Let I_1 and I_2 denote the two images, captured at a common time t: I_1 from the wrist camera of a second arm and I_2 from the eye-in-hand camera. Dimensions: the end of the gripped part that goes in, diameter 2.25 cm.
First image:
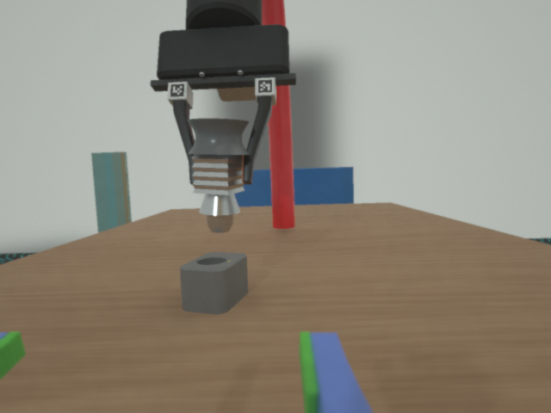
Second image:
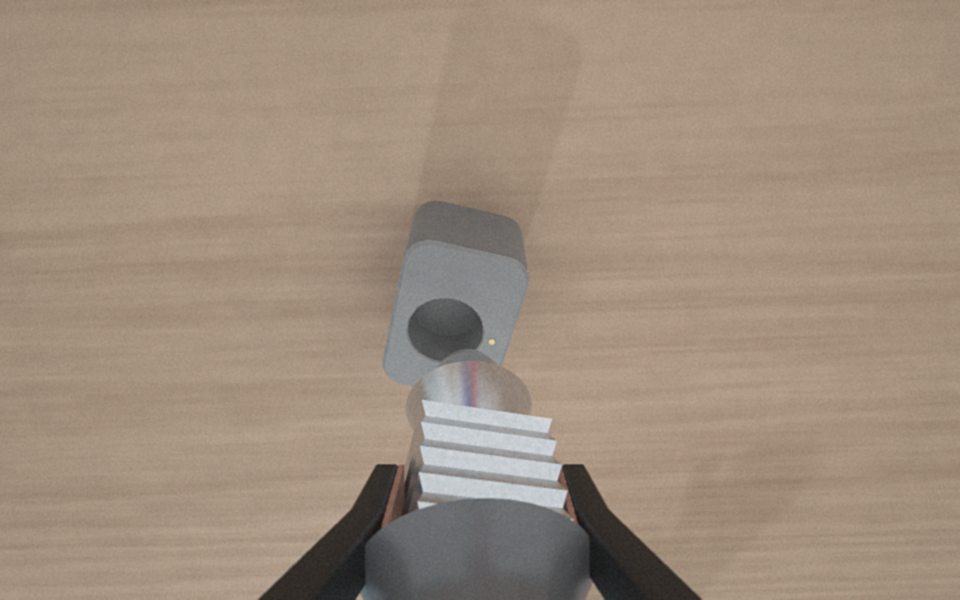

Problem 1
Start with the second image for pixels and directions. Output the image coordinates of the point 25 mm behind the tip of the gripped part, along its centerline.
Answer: [470, 431]

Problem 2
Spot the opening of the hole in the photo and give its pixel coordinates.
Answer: [445, 331]

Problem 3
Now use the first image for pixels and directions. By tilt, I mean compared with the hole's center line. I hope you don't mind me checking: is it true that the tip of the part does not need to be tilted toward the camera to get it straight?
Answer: No

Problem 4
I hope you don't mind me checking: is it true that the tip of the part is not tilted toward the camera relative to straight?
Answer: Yes

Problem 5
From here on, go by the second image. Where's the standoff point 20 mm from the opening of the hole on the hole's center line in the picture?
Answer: [442, 367]

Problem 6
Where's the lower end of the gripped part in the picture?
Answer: [467, 369]

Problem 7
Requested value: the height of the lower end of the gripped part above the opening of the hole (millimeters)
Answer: 25.5

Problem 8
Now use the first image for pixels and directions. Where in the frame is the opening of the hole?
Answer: [211, 260]

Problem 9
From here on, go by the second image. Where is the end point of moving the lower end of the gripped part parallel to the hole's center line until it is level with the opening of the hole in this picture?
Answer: [468, 324]

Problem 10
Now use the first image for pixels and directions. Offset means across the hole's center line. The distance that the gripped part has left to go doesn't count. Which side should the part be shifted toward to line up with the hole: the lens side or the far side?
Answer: the lens side

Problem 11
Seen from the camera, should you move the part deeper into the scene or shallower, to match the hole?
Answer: Shallower

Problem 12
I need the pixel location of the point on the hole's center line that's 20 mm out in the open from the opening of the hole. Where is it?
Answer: [210, 237]

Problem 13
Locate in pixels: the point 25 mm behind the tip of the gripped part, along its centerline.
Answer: [219, 202]

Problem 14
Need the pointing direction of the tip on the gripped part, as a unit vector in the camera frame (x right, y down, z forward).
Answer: [-0.02, 0.99, 0.16]

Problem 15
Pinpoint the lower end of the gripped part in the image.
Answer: [220, 230]

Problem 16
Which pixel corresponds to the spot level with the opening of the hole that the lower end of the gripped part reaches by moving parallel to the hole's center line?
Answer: [221, 259]

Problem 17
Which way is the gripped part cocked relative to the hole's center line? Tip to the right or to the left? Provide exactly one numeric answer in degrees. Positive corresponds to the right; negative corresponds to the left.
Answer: -2

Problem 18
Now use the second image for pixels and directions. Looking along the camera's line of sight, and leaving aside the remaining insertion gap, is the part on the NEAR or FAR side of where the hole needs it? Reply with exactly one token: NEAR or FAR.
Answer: NEAR

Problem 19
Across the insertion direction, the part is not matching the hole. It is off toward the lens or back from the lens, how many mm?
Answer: Toward the lens, 3.7 mm.
